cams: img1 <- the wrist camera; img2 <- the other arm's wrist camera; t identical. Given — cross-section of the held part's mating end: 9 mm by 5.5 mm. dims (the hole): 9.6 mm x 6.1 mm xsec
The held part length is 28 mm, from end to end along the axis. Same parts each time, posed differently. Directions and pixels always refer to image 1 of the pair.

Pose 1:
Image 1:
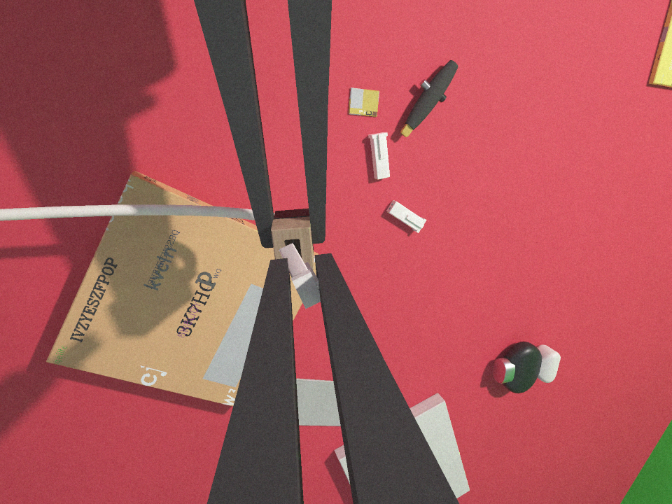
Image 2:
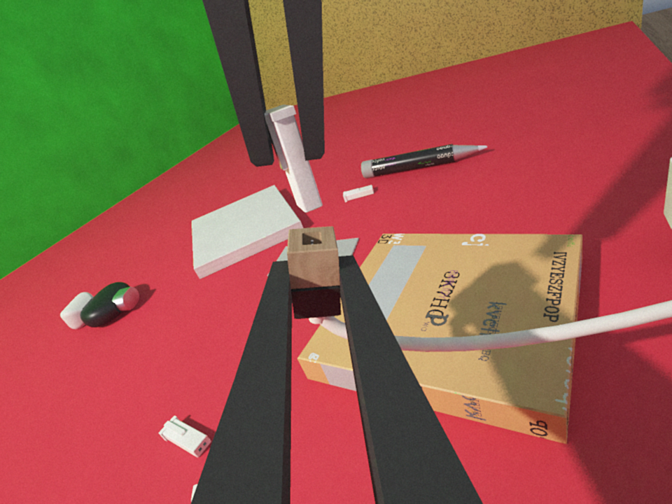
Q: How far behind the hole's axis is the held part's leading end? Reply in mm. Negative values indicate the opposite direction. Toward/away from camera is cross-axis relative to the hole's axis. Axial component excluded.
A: -3

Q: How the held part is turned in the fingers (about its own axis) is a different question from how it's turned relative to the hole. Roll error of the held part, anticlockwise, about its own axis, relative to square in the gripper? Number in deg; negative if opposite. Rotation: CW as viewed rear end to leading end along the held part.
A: 17

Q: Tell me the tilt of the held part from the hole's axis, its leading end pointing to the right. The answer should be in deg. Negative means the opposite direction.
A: -13

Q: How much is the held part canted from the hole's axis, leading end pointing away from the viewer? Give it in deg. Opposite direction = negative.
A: 4

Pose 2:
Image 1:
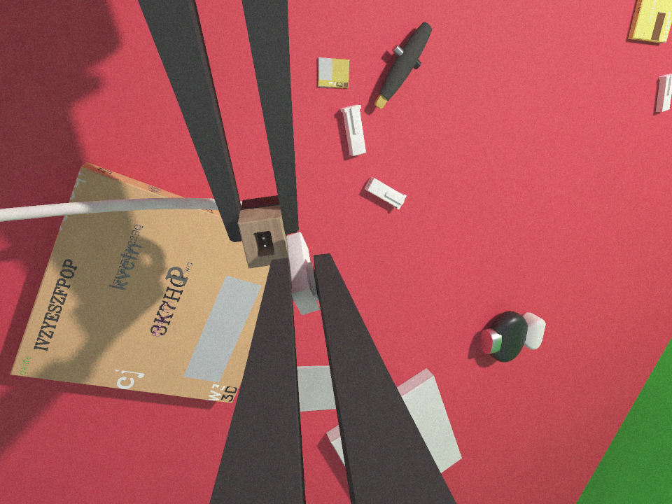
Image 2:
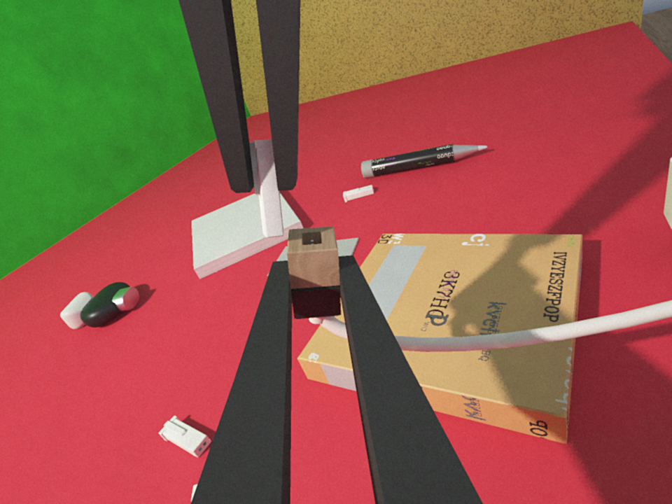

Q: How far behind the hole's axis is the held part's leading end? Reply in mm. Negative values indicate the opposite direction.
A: -1

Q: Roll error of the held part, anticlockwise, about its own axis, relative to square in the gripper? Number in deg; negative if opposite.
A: 14

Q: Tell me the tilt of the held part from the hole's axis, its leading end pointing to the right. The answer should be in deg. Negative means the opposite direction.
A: -3

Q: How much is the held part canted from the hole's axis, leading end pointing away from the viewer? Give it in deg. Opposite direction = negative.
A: -14
